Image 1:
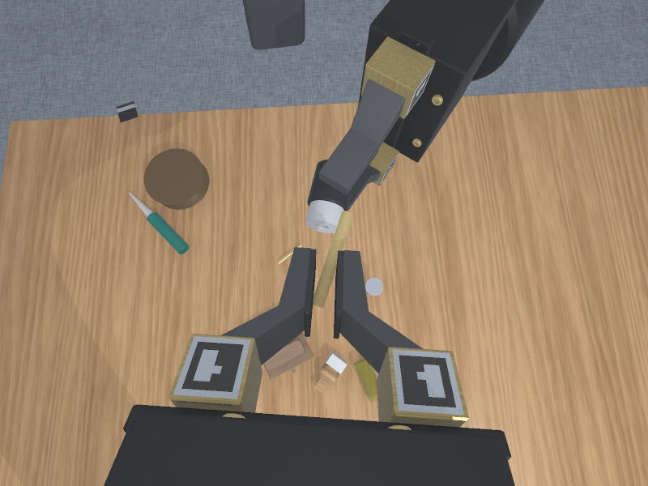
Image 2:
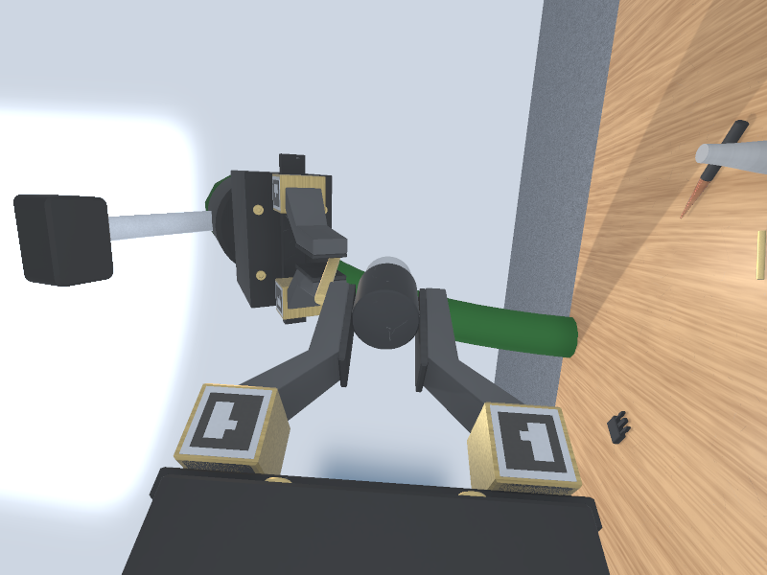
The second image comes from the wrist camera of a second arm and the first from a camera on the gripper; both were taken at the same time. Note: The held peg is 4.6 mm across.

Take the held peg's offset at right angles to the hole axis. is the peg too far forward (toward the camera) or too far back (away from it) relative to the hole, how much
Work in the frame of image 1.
too far forward, 24 mm
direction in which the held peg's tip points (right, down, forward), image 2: [-0.05, 0.51, -0.86]
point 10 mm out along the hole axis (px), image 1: (317, 247)
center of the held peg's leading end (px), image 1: (347, 213)
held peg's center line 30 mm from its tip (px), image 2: (333, 261)
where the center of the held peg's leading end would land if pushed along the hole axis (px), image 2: (320, 299)
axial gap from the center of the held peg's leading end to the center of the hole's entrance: 0 mm
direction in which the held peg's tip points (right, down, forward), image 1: [0.31, -0.91, 0.26]
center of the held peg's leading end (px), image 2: (320, 299)
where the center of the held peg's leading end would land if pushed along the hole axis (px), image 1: (347, 212)
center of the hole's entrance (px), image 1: (322, 226)
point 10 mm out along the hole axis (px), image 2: (388, 267)
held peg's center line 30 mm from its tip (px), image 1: (323, 287)
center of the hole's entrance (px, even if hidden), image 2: (388, 278)
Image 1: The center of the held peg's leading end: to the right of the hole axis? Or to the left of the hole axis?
right
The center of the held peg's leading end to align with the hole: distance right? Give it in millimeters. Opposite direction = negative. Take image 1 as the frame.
-9
